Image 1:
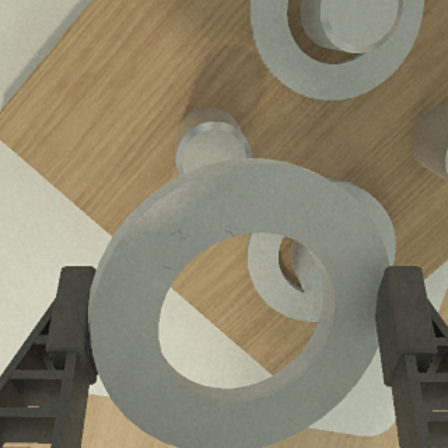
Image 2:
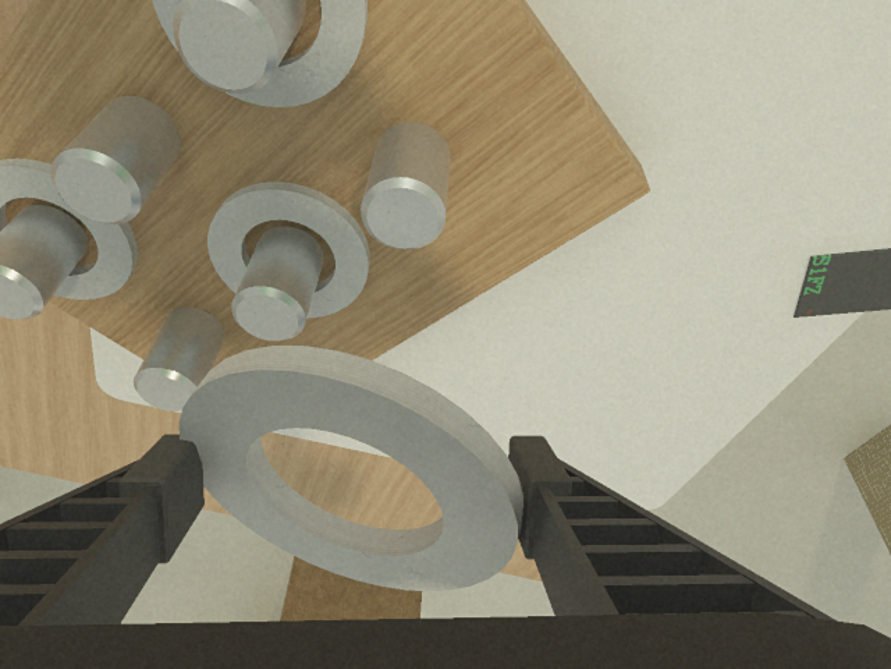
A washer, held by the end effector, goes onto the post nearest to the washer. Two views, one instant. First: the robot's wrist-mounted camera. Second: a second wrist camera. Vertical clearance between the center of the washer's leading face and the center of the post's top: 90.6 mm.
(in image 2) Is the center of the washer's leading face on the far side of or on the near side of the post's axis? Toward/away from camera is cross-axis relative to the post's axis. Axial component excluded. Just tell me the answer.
near side

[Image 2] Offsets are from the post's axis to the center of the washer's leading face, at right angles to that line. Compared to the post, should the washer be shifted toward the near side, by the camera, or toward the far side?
Toward the far side, 10 mm.

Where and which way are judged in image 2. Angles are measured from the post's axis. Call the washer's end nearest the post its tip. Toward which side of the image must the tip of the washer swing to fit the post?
Left
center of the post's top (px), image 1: (214, 162)
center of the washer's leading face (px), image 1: (240, 310)
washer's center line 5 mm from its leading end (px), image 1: (249, 321)
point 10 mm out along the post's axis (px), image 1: (216, 169)
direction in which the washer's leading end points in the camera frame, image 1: [-0.27, -0.40, 0.88]
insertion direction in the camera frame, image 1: [-0.05, -0.41, 0.91]
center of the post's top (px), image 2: (402, 219)
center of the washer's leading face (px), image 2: (354, 471)
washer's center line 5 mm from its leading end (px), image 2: (343, 496)
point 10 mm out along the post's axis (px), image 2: (399, 240)
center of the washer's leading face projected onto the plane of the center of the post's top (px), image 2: (403, 189)
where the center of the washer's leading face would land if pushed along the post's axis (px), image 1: (215, 192)
